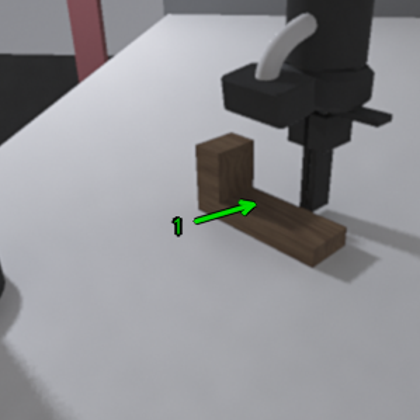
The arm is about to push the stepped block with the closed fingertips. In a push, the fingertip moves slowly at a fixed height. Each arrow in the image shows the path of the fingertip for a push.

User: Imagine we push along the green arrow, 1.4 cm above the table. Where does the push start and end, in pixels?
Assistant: From (196, 221) to (253, 204)

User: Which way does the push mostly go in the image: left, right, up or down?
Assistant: right

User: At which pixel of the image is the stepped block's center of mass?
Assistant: (251, 198)

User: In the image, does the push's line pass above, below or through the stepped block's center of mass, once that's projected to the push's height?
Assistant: Through it

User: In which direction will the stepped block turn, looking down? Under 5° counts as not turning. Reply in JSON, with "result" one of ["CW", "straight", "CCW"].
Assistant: {"result": "straight"}
